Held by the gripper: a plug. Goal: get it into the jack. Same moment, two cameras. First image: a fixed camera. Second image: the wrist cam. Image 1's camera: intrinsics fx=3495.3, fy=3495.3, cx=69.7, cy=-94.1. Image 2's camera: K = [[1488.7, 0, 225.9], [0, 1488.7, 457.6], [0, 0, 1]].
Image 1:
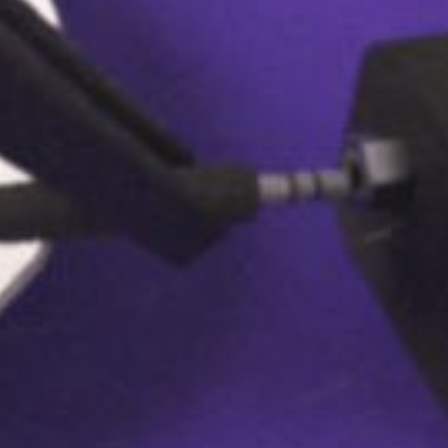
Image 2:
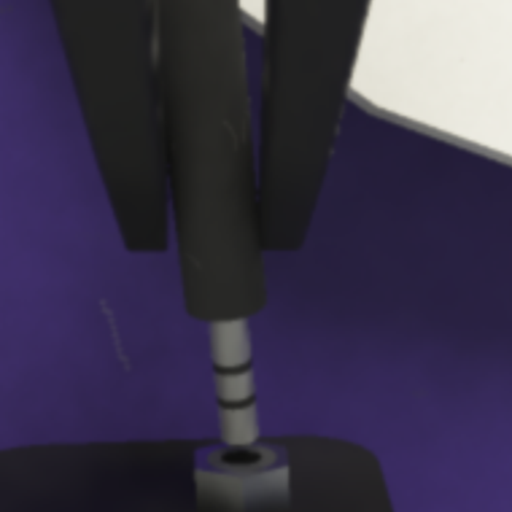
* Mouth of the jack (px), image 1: (355, 174)
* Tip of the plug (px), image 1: (344, 183)
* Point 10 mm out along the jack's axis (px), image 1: (279, 187)
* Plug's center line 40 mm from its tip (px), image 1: (52, 209)
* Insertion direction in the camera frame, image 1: [0.93, -0.13, 0.34]
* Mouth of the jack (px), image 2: (241, 457)
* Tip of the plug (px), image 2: (240, 439)
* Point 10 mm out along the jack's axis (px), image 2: (238, 354)
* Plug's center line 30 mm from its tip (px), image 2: (207, 128)
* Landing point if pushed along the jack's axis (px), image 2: (240, 453)
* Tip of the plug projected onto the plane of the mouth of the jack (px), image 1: (354, 182)

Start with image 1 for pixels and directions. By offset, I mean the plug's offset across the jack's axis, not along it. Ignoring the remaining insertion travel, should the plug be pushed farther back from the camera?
No.

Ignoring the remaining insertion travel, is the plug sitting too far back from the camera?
Yes.

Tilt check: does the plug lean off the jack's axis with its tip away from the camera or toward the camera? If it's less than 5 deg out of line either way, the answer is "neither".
Away

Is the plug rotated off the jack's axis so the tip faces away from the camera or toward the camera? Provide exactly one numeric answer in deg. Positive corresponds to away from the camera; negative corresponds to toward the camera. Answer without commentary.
+9

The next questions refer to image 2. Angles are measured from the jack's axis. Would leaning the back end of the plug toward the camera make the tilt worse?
Yes

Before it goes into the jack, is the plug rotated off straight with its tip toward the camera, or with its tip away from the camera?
It's rotated with its tip away from the camera.
